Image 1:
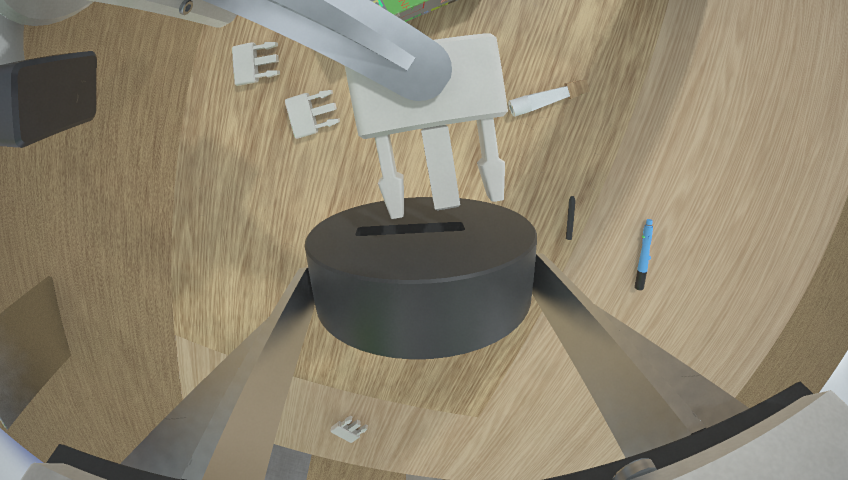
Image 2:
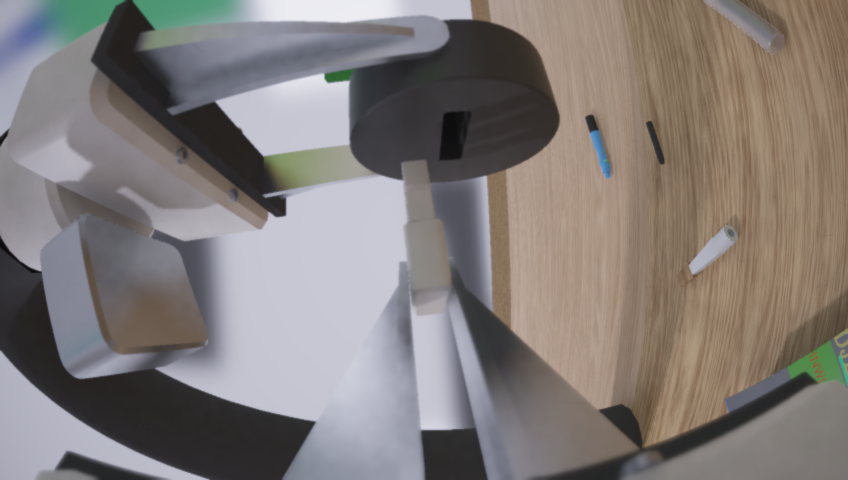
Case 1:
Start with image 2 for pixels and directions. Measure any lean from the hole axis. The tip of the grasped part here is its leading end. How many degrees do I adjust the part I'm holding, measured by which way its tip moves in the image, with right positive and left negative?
1.8°
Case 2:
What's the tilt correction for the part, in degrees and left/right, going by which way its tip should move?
1.8° right
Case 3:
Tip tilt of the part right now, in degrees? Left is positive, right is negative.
+1.8°
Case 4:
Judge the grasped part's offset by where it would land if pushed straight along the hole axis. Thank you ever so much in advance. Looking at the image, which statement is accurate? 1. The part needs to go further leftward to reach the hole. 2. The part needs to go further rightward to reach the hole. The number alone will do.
2
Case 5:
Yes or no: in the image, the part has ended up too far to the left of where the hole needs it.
Yes
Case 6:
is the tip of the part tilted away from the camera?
yes
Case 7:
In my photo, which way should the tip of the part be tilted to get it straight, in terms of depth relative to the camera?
Toward the camera
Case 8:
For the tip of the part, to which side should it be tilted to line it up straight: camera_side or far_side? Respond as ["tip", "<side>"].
["tip", "camera_side"]
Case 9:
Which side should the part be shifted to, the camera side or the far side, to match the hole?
The camera side, 8 mm.
